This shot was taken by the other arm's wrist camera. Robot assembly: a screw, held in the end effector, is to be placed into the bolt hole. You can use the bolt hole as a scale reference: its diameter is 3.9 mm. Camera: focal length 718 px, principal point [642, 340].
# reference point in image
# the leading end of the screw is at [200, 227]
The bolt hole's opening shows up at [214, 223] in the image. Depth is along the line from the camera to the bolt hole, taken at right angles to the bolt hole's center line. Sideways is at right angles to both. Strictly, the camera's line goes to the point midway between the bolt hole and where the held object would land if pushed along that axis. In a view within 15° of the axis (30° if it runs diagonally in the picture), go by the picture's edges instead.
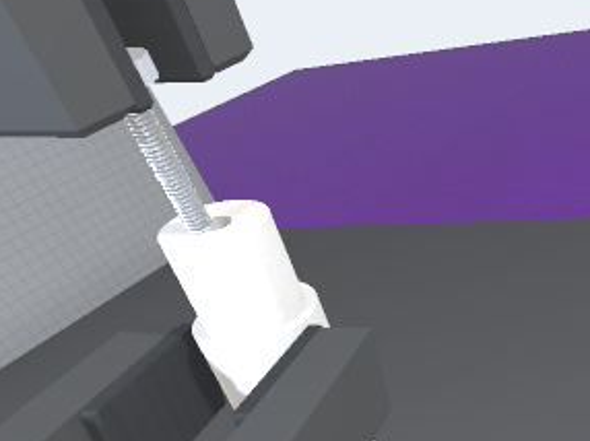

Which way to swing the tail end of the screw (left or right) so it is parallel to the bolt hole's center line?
Right

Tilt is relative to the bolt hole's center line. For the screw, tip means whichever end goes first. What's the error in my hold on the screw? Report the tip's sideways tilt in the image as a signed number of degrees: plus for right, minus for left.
3°

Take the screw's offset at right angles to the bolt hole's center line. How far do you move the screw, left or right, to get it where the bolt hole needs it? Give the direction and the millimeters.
2 mm right
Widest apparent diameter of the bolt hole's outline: 36 px
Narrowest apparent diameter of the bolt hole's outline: 13 px
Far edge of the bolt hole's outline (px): [211, 217]

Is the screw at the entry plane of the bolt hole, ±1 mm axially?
Yes
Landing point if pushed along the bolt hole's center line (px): [201, 229]
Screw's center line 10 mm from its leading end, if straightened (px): [162, 148]
